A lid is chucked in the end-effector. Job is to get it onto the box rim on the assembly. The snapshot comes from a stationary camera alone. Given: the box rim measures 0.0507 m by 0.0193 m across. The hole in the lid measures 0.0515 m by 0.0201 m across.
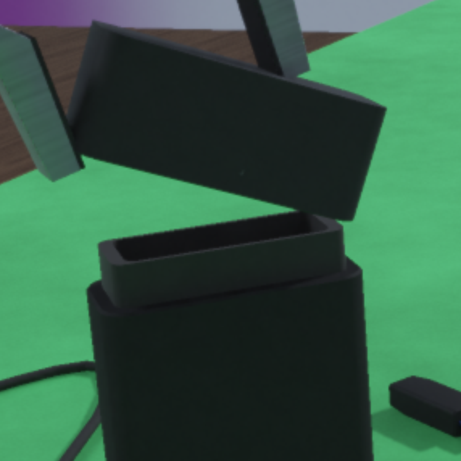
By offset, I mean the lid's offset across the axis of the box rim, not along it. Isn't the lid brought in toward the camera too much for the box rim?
Yes
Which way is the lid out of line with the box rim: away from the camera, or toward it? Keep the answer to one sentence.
It is out of line toward the camera.
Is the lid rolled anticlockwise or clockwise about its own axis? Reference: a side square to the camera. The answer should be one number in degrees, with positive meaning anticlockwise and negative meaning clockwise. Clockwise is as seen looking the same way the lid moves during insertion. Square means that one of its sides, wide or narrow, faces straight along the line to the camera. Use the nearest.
14
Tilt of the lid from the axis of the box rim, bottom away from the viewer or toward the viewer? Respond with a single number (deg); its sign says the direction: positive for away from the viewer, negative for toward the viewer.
-7
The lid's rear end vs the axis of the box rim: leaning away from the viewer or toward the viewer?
away
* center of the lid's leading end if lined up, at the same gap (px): [212, 139]
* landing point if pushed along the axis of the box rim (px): [216, 284]
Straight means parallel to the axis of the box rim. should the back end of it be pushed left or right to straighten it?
left
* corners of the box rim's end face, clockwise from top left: [94, 241], [318, 206], [347, 228], [112, 266]
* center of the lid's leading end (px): [207, 178]
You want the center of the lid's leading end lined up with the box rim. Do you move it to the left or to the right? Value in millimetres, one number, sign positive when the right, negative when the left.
1.6
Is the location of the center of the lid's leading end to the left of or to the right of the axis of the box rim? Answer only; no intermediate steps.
left
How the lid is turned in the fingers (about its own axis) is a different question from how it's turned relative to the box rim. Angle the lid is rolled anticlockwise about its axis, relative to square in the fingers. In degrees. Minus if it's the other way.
-10
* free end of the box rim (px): [220, 235]
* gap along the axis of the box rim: 21.2 mm
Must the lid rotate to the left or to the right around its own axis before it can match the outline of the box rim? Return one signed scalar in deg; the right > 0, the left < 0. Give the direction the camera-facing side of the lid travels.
3
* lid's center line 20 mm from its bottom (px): [236, 77]
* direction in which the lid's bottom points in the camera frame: [-0.28, 0.95, 0.13]
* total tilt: 22 deg
